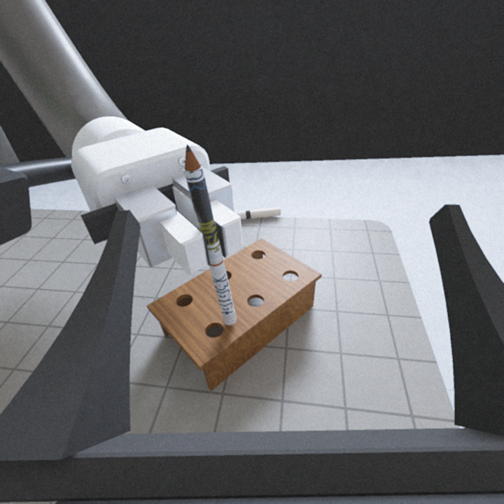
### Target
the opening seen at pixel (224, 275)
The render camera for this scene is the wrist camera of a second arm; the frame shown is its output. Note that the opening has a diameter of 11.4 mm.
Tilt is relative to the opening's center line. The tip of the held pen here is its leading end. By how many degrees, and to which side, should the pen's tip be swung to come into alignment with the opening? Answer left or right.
3.3 degrees, left
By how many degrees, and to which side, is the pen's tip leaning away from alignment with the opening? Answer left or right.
3.3 degrees, right
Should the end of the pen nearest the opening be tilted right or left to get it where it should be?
left
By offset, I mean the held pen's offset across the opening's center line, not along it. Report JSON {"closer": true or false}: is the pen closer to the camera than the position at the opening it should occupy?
{"closer": true}
